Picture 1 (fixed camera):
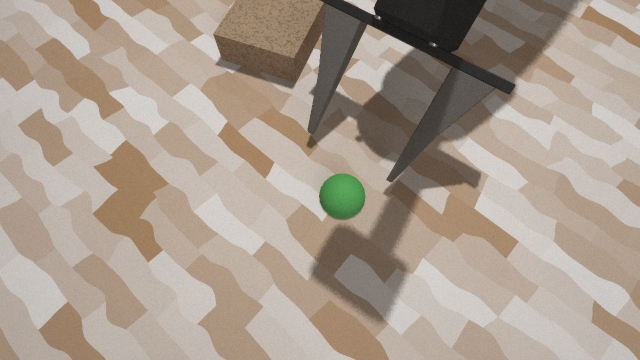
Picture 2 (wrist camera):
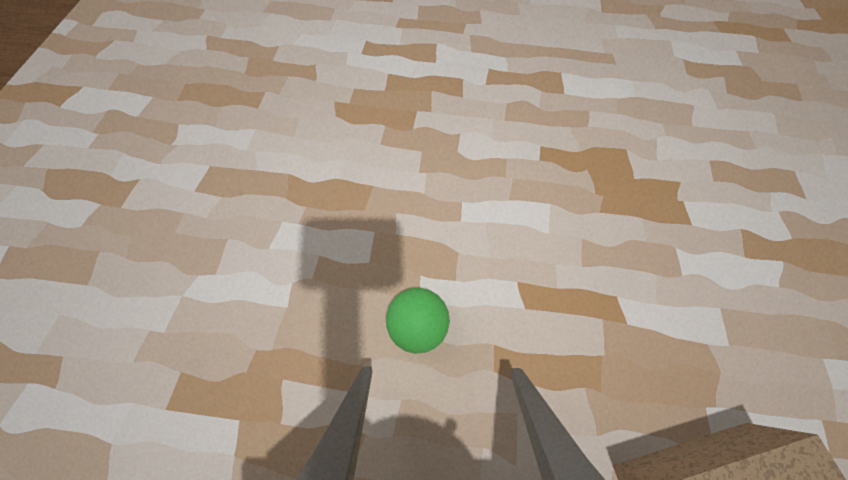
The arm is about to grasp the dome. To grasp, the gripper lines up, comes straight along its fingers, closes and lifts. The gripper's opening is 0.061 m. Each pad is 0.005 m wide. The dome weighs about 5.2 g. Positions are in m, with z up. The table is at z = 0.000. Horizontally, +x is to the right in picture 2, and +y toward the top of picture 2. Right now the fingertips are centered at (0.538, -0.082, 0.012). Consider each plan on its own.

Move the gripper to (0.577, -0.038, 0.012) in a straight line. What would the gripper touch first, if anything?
The dome

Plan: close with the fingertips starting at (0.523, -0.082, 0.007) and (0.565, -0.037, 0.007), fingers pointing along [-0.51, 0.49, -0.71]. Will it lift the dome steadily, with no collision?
No.
